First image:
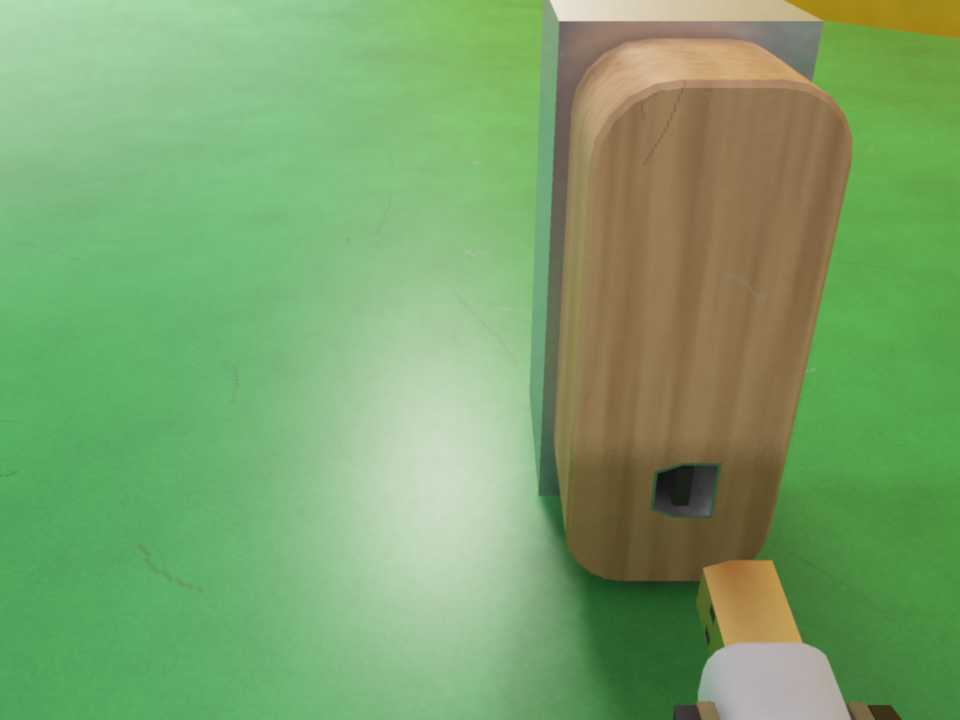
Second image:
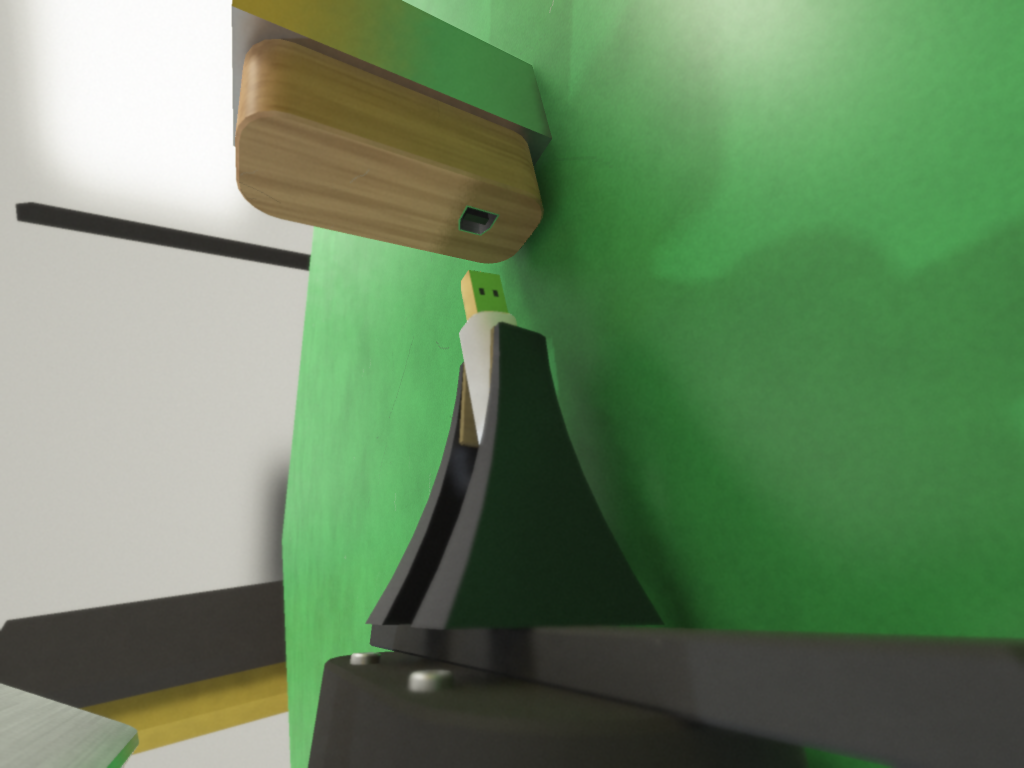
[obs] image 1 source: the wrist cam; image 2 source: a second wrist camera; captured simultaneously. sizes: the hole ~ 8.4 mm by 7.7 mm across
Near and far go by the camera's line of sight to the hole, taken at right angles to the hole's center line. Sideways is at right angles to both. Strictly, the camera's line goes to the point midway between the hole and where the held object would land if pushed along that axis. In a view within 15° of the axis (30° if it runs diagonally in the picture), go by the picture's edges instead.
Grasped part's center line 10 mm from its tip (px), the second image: (485, 317)
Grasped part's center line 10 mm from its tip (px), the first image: (755, 659)
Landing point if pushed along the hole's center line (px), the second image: (467, 216)
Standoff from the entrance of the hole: 20 mm
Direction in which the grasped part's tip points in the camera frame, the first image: [0.00, -0.55, 0.83]
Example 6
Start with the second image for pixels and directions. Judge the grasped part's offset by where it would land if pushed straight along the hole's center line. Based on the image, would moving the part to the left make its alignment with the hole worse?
Yes
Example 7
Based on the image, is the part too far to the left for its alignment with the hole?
Yes
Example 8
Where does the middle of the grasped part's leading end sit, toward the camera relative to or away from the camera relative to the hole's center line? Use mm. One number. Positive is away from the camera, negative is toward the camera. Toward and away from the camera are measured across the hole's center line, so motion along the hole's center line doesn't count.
-2
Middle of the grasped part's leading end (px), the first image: (731, 584)
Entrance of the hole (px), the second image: (476, 221)
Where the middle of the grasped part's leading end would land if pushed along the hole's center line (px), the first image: (694, 473)
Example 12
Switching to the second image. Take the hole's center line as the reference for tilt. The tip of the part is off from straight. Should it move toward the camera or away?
away
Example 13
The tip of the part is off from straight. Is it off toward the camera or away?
toward
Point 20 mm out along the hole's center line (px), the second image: (487, 286)
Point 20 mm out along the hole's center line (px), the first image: (720, 604)
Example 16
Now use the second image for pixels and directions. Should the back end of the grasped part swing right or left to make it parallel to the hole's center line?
Left
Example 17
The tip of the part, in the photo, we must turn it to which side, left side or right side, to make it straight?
right
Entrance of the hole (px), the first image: (684, 490)
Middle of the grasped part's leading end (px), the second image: (477, 280)
